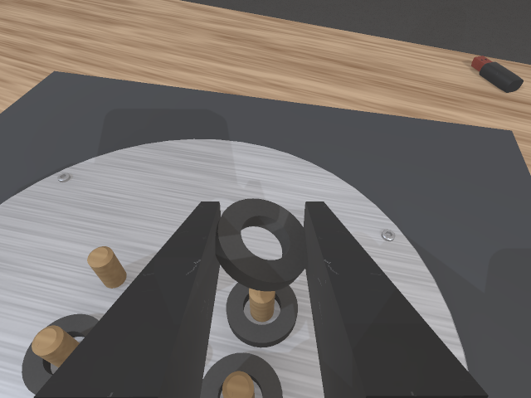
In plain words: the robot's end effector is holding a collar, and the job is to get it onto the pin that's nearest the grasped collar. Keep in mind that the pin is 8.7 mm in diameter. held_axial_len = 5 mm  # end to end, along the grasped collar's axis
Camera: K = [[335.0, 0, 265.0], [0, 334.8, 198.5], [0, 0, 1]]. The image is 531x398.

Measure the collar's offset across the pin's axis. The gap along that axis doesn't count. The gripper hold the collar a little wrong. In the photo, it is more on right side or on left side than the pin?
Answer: Left side
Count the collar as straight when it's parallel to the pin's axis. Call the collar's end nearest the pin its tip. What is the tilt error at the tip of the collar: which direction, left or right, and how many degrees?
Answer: Left, 21°
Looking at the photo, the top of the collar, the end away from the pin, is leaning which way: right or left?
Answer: right
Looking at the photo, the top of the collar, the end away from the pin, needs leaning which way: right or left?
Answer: left
